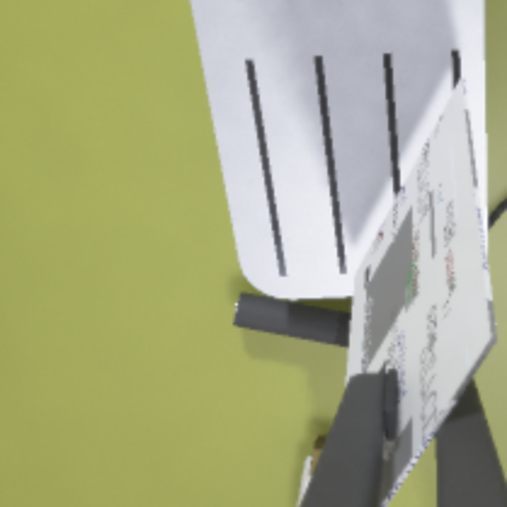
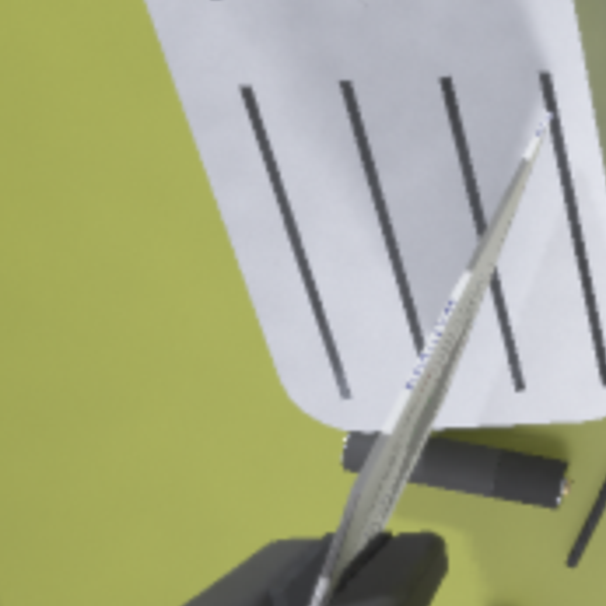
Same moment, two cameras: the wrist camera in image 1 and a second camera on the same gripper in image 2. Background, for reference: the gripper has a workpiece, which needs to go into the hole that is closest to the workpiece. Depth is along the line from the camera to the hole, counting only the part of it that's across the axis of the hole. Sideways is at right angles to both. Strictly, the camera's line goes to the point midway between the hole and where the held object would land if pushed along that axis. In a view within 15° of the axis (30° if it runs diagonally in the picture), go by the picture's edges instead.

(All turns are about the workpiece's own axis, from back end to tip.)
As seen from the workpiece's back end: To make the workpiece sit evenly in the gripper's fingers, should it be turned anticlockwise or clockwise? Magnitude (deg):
Anticlockwise, 29 degrees
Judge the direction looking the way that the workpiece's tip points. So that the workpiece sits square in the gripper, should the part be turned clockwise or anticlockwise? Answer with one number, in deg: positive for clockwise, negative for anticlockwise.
-29
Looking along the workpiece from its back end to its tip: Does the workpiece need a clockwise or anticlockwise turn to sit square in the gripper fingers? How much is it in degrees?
Anticlockwise, 29 degrees
